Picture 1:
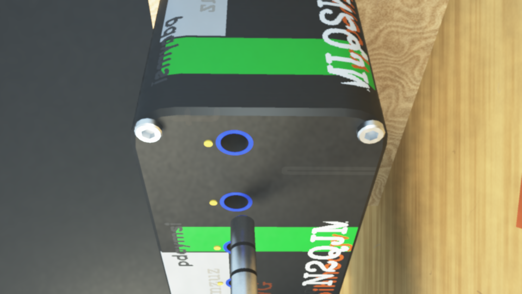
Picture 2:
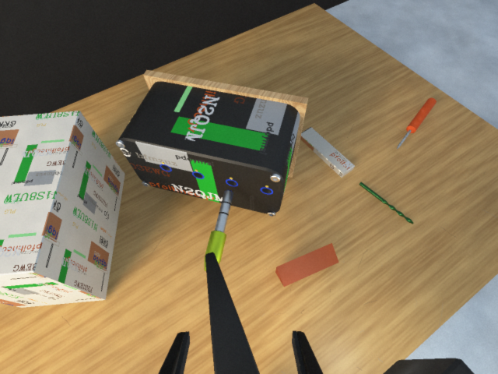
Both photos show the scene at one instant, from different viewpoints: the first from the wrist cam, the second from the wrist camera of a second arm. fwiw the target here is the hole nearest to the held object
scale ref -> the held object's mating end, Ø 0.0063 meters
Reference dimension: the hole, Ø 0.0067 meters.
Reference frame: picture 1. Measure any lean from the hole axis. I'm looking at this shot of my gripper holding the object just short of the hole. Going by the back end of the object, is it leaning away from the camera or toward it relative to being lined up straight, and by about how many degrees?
Toward the camera, 5°

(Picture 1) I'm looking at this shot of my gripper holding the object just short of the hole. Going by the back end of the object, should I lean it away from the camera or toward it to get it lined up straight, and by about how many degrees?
Away from the camera, 5°

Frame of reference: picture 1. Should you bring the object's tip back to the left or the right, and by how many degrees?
The right, 2°

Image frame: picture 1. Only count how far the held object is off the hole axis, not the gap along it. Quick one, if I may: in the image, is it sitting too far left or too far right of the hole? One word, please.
right

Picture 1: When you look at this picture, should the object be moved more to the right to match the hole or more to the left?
left

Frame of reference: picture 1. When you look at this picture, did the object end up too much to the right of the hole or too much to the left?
right
